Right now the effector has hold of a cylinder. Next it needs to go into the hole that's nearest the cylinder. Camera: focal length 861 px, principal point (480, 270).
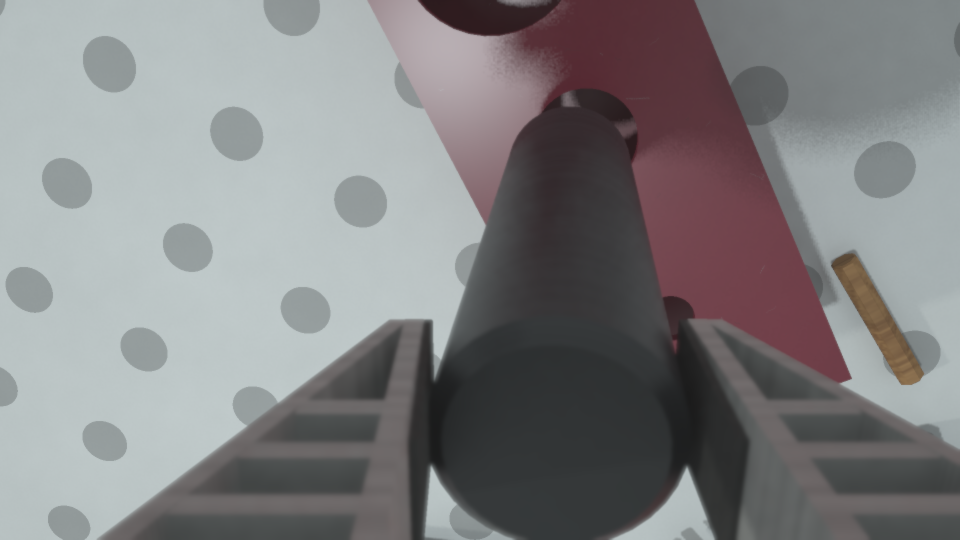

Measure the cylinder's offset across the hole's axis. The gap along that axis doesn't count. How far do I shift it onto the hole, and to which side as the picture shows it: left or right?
3.7 mm to the right
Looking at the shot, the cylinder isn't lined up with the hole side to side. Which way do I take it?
Right
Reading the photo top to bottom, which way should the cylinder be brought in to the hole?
Toward the bottom
